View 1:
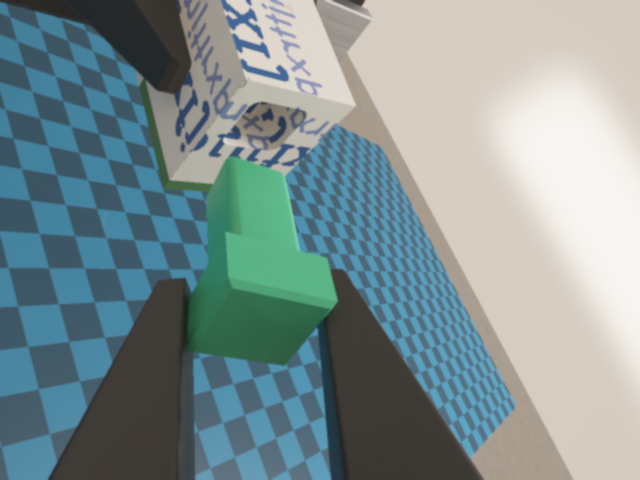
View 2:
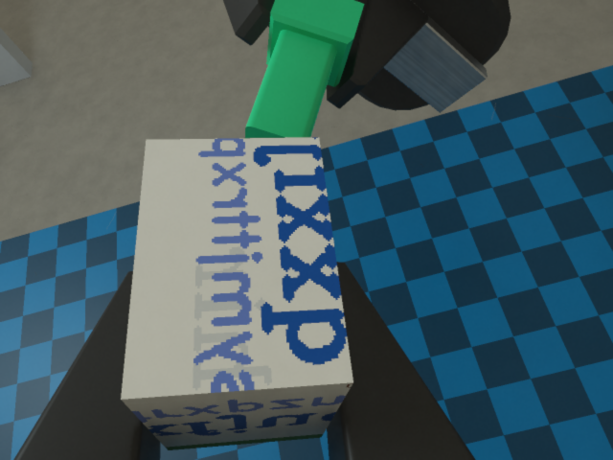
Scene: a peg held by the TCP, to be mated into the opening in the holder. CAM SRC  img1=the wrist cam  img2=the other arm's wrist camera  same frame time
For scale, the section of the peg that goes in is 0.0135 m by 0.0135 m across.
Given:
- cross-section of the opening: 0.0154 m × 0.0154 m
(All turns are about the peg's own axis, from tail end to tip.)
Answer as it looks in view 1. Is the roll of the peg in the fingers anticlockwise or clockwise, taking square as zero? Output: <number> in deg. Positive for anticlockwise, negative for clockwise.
-26.5
